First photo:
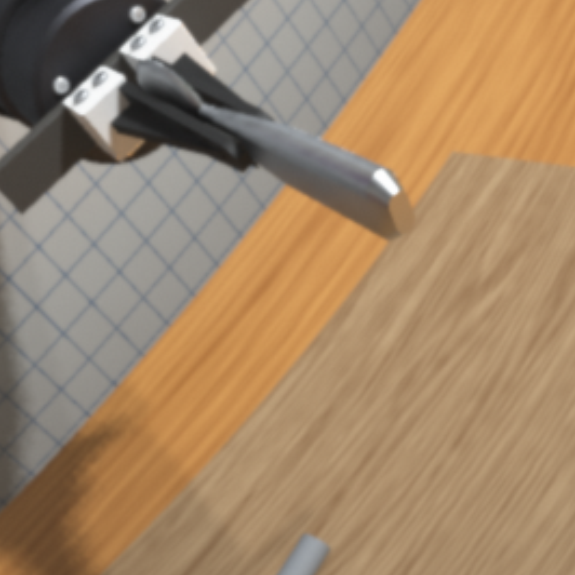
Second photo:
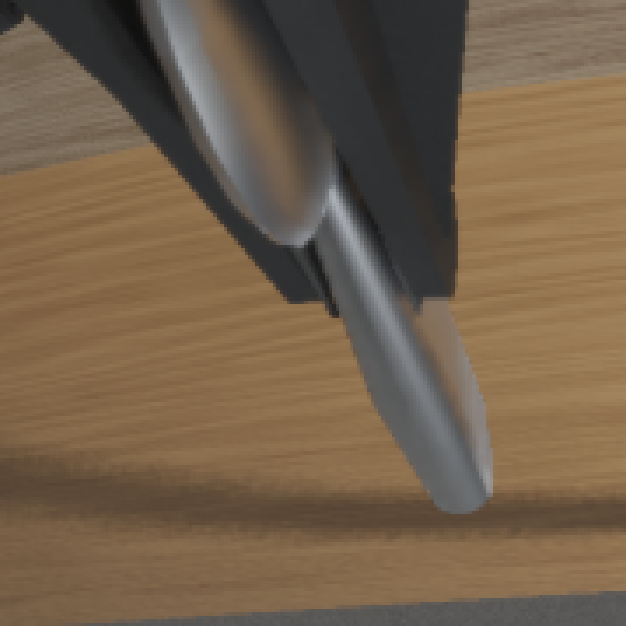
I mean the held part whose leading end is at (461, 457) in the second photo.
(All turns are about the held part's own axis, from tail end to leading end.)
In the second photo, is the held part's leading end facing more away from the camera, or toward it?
Away

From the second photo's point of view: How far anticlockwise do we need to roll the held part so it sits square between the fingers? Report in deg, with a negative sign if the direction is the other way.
-8
